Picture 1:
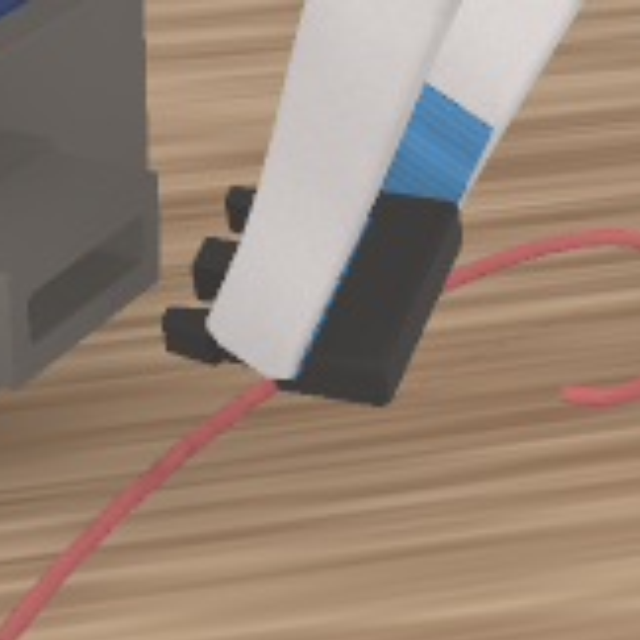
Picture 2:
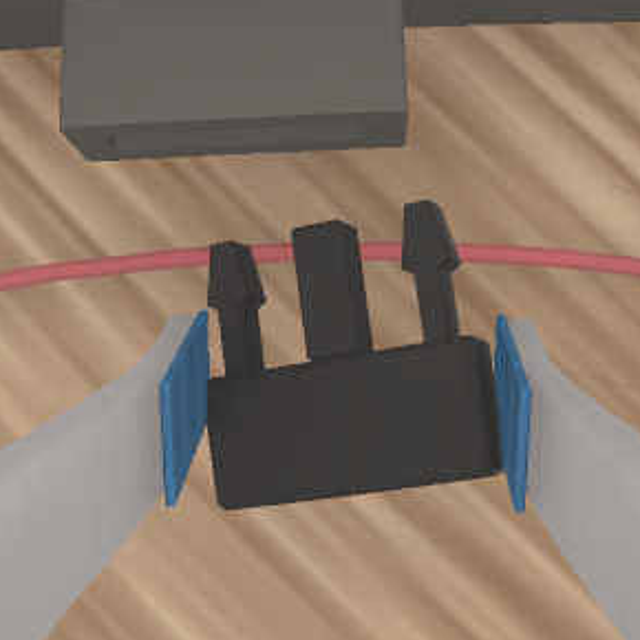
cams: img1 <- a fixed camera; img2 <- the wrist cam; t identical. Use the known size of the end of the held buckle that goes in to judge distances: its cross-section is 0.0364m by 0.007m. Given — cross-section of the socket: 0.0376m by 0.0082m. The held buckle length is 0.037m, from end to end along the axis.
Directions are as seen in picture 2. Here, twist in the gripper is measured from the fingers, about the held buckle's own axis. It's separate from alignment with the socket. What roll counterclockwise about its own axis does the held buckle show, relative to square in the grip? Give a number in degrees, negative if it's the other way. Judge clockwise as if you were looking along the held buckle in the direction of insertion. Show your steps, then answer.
Across its leading end, its midline runs from x=219, y=248 to x=435, y=203
Square in the fingers, that would run from x=208, y=242 to x=439, y=211
So it's rolled about 19° counterclockwise
Answer: 19
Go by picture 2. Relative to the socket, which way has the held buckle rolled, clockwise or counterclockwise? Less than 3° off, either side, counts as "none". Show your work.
Across its leading end, its midline runs from x=219, y=248 to x=435, y=203
Matched to the socket, that would run from x=208, y=242 to x=439, y=210
So it's rolled about 19° counterclockwise
Answer: counterclockwise
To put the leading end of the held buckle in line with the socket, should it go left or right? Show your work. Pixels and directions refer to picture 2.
Leading end at x=323, y=226, socket at x=237, y=137
Gap along the axis ≈ 13.5 mm
Pushed straight in, it lands at x=320, y=133
Its miss has a component of 83.1 px right
Scale that way ≈ 7.02 px/mm
Offset = 83.1 / 7.02 = 11.8 mm
Answer: left
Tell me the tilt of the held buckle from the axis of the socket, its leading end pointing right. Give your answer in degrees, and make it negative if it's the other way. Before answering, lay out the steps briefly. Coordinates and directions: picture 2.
Leading end at x=323, y=226
30 mm back along its center line: x=352, y=440
If it were straight, that would be at x=332, y=442
The difference has a component of 20.4 px right
At about 7.33 px/mm, that's 20.4 / 7.33 = 2.8 mm
Its back end leans asin(2.8 / 30) = 5° that way, so its leading end points left
Answer: -5
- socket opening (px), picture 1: x=88, y=277
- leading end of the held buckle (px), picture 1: x=199, y=268
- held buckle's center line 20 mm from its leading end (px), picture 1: x=319, y=287
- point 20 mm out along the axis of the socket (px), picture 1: x=203, y=302
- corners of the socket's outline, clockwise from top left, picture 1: x=27, y=296, x=143, y=211, x=144, y=260, x=29, y=347
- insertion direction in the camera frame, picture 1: [-0.93, -0.25, 0.28]
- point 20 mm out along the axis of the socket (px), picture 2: x=240, y=276
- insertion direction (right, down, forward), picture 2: [-0.05, -0.98, 0.19]
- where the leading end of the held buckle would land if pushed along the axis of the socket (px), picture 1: x=123, y=252
